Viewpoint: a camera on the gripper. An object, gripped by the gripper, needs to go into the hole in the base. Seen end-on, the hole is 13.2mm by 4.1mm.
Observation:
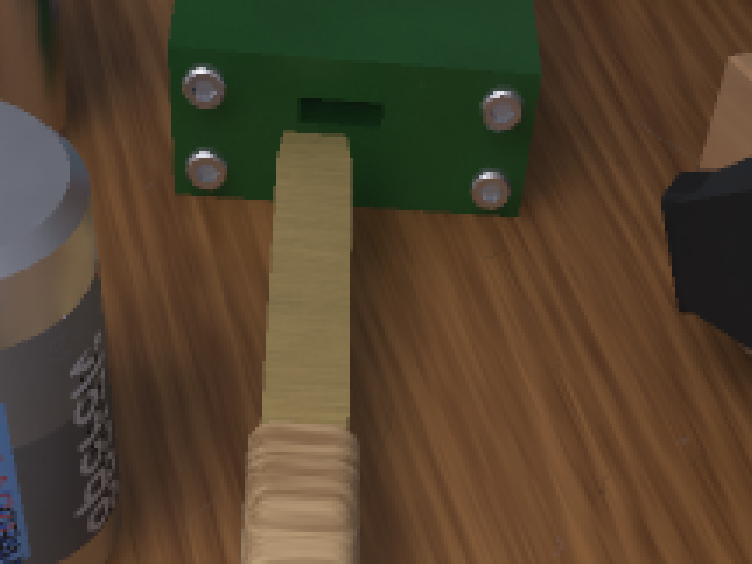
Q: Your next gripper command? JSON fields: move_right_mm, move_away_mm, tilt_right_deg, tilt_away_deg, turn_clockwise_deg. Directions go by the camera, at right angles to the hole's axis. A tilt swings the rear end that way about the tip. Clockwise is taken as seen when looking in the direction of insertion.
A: {"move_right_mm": 3.9, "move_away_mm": 1.4, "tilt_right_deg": 0, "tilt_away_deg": 0, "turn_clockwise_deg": 0}
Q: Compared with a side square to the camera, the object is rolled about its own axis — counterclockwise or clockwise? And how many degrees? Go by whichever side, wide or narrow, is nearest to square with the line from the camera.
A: 0.0°
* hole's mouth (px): [340, 112]
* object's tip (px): [315, 136]
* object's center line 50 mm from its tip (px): [307, 347]
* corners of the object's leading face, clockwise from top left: [283, 131], [346, 135], [346, 142], [283, 138]
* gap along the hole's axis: 9.4 mm
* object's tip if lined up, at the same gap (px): [340, 146]
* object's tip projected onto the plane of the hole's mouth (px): [316, 103]
